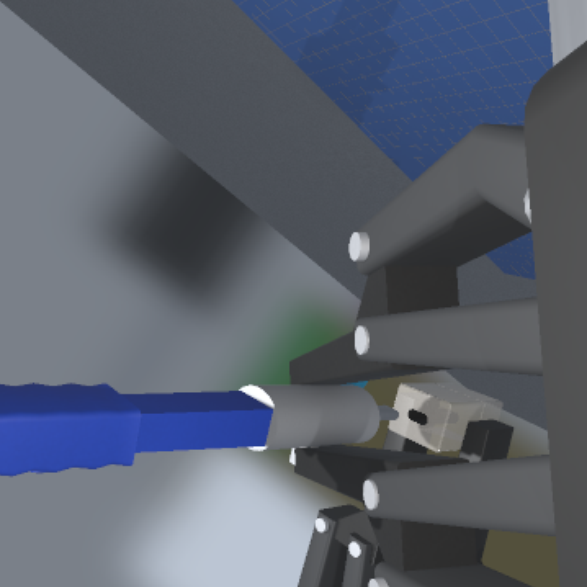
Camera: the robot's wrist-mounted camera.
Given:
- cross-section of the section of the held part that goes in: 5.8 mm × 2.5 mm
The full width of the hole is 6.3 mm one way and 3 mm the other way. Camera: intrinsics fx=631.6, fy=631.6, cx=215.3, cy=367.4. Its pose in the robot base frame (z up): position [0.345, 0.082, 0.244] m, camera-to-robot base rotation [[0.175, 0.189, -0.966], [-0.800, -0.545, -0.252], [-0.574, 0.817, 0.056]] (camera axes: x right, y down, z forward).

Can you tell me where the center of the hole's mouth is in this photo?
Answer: (417, 417)
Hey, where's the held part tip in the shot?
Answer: (390, 412)
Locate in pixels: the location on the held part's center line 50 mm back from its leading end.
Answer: (232, 418)
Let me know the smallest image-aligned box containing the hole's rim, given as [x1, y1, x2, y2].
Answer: [407, 409, 427, 425]
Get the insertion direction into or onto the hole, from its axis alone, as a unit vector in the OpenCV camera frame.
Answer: [0.81, 0.02, 0.58]
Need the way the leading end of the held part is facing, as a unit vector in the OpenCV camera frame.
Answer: [0.81, 0.02, 0.58]
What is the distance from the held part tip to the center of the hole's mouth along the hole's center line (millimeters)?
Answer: 9.1 mm
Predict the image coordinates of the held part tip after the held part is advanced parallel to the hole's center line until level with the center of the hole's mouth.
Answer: (413, 411)
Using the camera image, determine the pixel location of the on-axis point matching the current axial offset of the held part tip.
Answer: (394, 418)
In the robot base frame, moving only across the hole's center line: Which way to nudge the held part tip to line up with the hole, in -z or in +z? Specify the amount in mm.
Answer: +z, 0.6 mm
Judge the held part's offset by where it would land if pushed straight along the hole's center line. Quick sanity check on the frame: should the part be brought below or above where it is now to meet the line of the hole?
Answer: Below
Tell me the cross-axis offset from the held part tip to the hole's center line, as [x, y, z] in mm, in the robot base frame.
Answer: [1.5, -1.1, 0.6]
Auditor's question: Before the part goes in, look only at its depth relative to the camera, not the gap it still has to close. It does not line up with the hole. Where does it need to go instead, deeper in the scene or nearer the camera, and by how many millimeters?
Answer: Nearer the camera, 1.3 mm
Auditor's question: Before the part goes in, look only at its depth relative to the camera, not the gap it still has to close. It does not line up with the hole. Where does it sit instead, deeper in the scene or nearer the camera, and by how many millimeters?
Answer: Deeper in the scene, 1.3 mm
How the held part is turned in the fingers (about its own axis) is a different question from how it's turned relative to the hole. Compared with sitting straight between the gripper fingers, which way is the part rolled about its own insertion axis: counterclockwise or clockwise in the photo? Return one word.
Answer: clockwise
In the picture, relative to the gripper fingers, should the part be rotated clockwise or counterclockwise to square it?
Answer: It should be rotated counterclockwise.
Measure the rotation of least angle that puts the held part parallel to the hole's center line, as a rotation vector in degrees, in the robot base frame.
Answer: [0, 0, 0]
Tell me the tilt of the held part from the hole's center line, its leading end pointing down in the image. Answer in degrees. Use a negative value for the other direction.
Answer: 0
